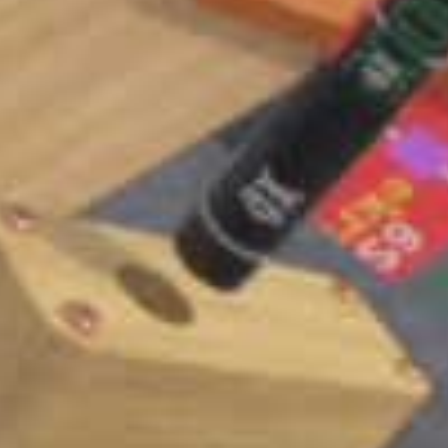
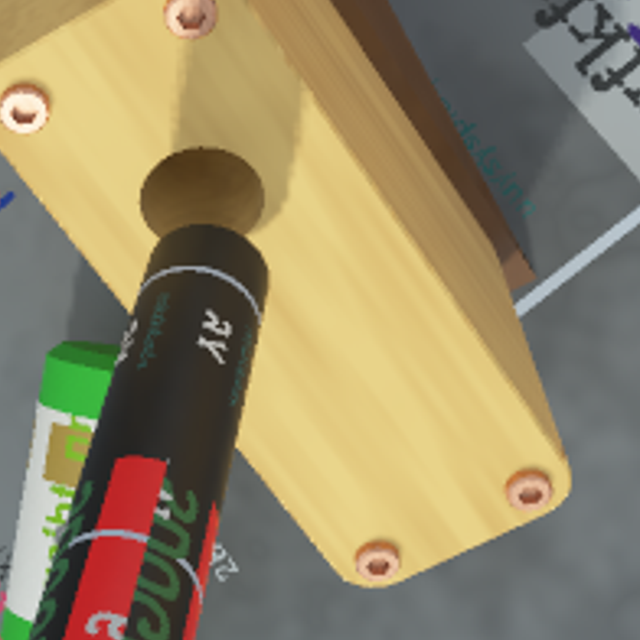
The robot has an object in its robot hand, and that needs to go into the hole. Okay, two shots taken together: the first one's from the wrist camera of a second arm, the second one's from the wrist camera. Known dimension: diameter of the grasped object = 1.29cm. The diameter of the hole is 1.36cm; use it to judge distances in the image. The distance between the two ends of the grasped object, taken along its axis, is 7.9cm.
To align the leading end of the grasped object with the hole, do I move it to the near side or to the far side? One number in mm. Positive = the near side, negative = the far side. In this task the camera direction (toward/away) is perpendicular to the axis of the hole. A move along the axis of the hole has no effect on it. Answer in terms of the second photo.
3.5
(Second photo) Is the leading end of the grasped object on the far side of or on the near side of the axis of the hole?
Far side
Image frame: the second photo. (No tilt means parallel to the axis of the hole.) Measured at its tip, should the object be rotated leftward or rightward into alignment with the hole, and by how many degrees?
Leftward, 12°
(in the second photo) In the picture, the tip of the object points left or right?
right
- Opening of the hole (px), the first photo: [156, 294]
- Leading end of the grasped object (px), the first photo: [209, 258]
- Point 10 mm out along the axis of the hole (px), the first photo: [192, 243]
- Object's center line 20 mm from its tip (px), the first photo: [290, 166]
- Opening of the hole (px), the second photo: [202, 200]
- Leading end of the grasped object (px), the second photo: [208, 275]
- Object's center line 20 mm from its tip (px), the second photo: [176, 394]
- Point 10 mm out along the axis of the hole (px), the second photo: [206, 252]
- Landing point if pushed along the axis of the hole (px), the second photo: [203, 226]
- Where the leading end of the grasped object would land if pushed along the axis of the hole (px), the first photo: [175, 304]
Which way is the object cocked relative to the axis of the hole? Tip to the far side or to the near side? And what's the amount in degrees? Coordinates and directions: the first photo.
11° to the far side
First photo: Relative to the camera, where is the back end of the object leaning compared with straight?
Toward the camera
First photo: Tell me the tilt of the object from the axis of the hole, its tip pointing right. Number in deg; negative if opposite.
-4
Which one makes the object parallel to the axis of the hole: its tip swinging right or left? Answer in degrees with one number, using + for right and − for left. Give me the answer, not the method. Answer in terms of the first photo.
4
